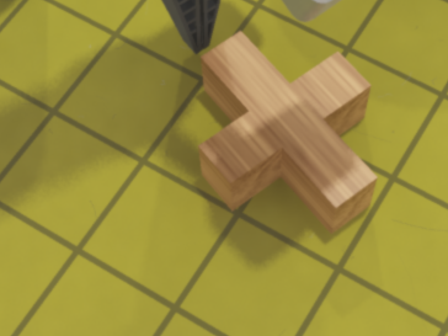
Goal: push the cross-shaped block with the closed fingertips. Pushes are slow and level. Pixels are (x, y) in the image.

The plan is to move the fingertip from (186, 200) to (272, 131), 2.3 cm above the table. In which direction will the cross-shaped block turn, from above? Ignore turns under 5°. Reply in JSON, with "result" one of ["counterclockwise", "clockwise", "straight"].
{"result": "straight"}
